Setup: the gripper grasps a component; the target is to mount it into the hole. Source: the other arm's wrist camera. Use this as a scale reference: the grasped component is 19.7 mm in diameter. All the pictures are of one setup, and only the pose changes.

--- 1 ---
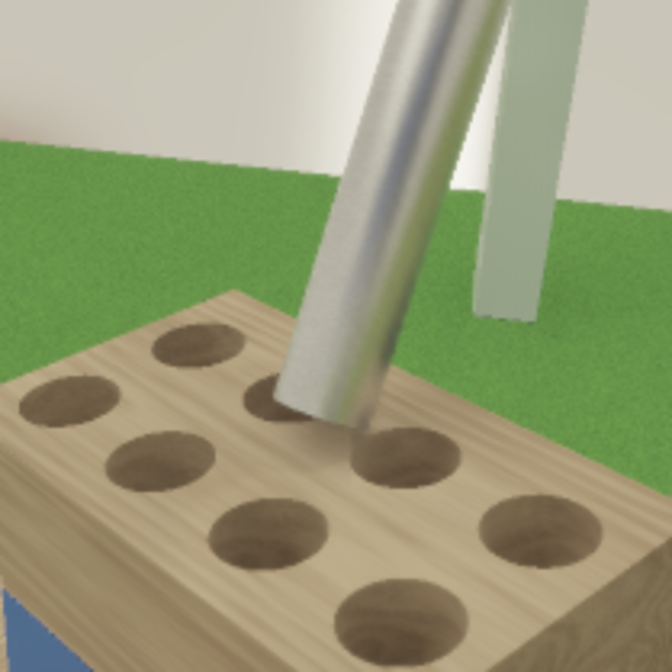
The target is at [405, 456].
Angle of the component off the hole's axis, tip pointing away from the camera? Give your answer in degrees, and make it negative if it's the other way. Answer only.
-24
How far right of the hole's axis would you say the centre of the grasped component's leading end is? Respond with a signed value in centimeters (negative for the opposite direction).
-1.55
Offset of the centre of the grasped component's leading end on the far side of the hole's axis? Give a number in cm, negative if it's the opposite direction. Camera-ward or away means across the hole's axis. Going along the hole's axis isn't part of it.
0.86
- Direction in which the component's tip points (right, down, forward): [-0.31, 0.93, 0.20]
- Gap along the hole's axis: 0.58 cm

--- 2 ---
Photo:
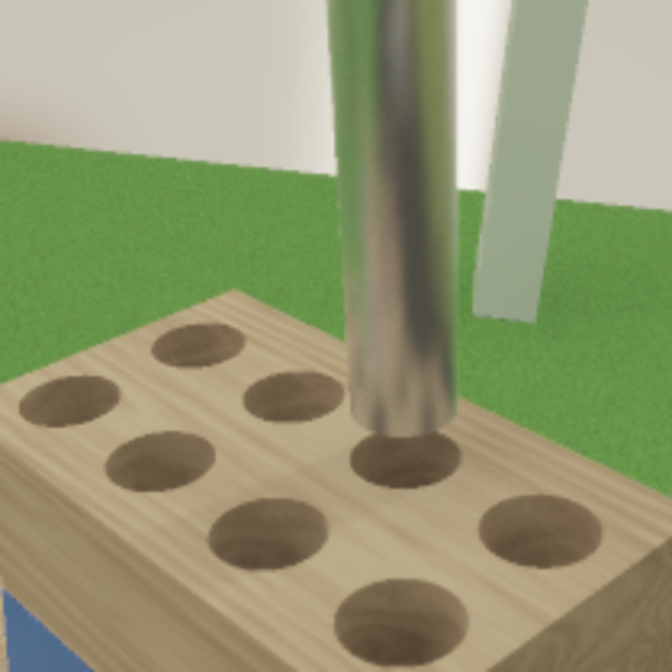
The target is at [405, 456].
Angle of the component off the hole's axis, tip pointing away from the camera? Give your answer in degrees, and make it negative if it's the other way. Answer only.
0
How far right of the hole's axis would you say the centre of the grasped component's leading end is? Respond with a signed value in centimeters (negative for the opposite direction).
0.00
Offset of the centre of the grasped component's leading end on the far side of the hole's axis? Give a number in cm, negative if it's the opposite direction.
0.00
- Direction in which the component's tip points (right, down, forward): [0.05, 0.80, 0.59]
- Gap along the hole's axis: 1.06 cm

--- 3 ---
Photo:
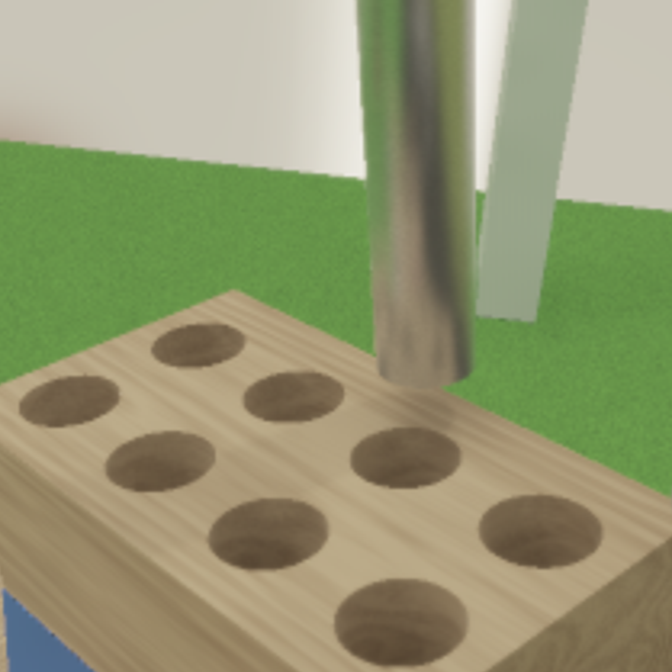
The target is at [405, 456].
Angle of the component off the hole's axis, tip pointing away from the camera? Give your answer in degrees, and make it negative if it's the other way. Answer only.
0
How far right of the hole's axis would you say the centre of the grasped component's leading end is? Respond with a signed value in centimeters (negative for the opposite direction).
0.44
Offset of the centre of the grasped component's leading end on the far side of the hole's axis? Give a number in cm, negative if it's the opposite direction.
1.79
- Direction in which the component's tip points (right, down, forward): [0.06, 0.81, 0.59]
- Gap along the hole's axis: 1.00 cm

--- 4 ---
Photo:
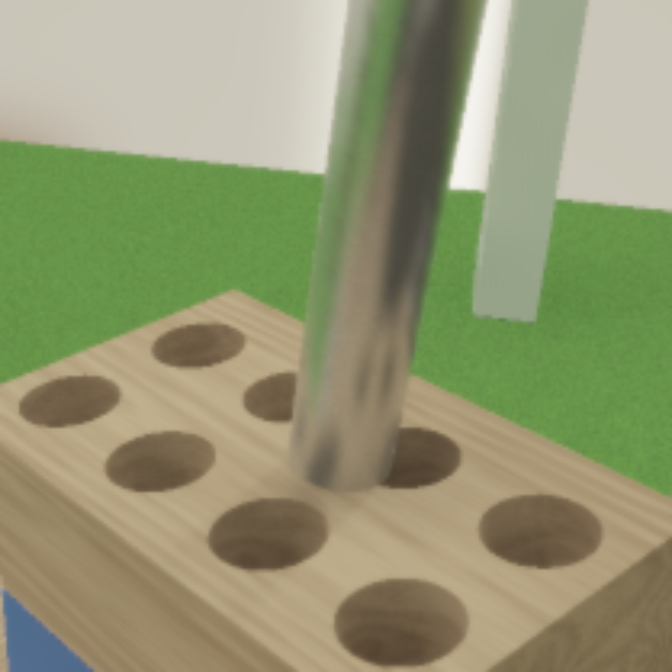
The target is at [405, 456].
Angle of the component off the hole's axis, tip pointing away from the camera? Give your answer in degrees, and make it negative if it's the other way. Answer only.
4
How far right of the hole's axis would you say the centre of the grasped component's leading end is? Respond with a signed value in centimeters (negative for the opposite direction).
-1.24
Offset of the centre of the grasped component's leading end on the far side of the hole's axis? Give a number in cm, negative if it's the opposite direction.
-0.29
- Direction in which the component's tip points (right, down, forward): [-0.15, 0.75, 0.64]
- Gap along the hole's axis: 0.22 cm

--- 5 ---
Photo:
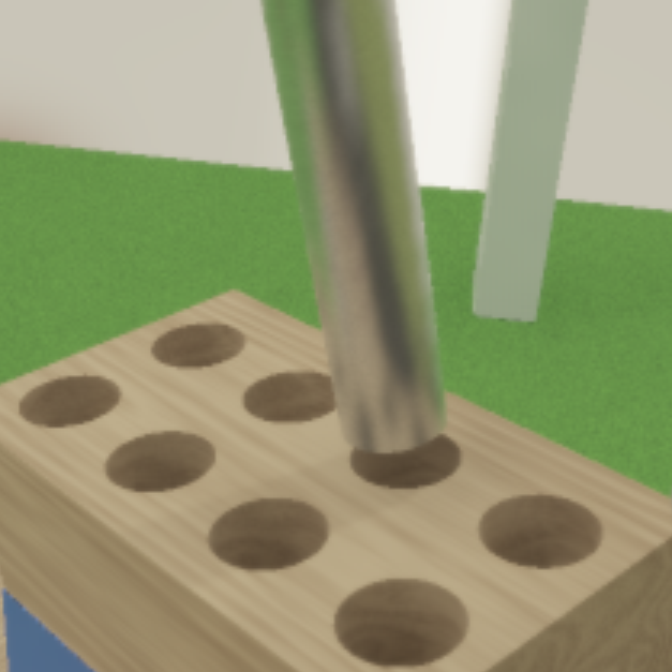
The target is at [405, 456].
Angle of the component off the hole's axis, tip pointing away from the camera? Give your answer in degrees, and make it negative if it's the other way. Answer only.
0
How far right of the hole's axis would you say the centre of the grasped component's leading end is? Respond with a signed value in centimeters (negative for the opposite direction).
-0.19
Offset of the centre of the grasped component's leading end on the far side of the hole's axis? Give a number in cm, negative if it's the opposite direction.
-0.33
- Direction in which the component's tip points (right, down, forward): [0.15, 0.80, 0.58]
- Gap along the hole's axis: 0.96 cm

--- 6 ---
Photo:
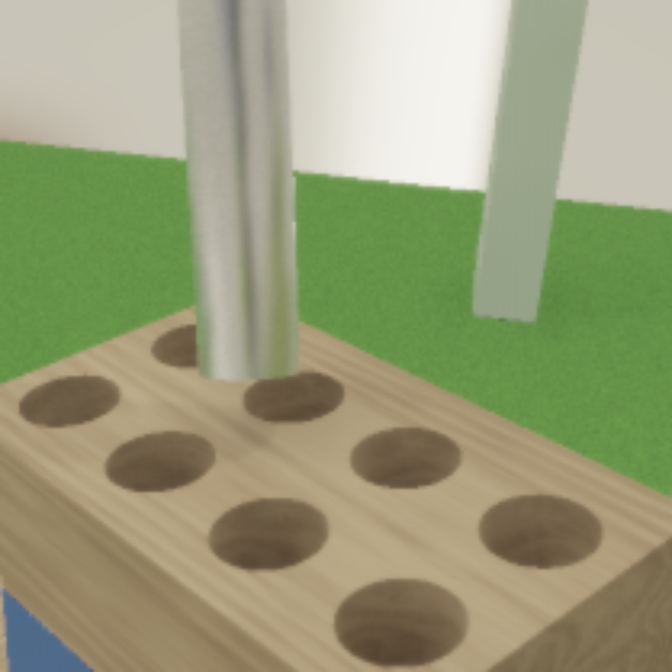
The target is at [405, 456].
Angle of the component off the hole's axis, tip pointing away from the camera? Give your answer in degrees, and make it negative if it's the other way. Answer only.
-21
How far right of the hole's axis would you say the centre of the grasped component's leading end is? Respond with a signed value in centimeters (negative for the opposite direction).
-2.86
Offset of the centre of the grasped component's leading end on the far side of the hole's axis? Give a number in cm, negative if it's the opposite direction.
1.63
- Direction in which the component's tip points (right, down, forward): [0.02, 0.96, 0.27]
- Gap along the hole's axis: 1.15 cm
